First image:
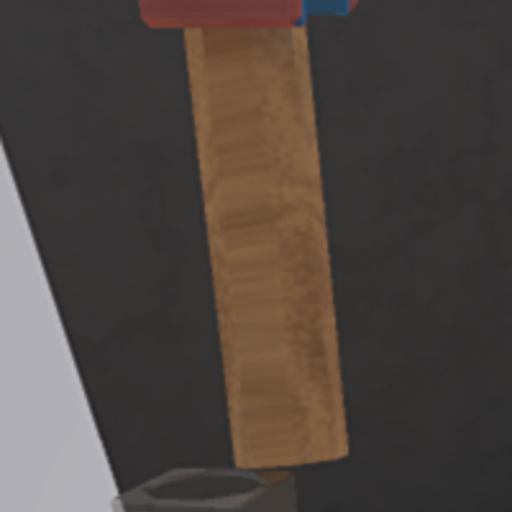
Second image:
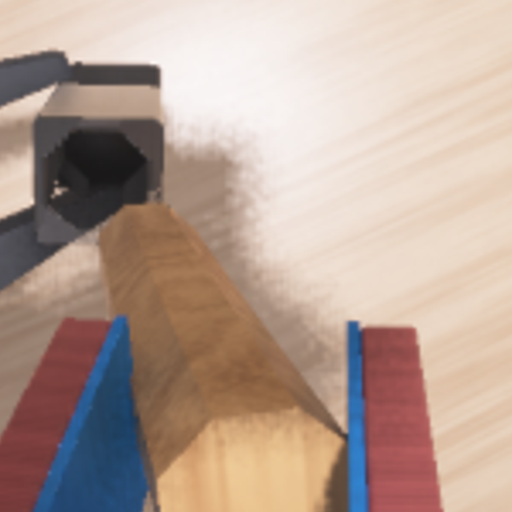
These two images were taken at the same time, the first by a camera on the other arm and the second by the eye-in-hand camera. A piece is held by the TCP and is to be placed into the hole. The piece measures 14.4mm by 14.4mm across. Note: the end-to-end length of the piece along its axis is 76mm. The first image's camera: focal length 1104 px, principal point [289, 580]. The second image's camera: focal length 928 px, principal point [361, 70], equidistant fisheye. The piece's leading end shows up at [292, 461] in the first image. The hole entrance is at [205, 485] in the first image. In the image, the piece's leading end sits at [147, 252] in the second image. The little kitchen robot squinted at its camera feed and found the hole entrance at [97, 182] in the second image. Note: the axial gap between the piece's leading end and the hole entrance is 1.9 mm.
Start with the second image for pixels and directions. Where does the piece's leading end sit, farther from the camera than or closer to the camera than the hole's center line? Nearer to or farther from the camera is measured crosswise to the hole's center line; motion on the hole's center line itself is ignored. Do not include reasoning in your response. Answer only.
farther

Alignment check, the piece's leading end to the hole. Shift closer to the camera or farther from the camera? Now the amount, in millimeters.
8.9 mm closer

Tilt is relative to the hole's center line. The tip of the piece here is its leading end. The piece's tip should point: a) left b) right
b

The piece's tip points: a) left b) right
a

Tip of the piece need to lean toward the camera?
Yes

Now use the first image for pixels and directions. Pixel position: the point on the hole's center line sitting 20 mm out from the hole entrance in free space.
[192, 334]

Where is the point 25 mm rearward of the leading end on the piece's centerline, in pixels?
[271, 273]

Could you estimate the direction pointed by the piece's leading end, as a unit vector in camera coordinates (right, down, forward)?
[0.11, 0.98, 0.18]

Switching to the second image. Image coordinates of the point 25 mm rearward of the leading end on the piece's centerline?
[168, 301]

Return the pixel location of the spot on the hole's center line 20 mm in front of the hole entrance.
[87, 224]

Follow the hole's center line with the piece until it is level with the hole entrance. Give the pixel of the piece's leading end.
[147, 247]

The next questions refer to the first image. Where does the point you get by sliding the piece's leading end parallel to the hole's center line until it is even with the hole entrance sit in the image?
[292, 474]
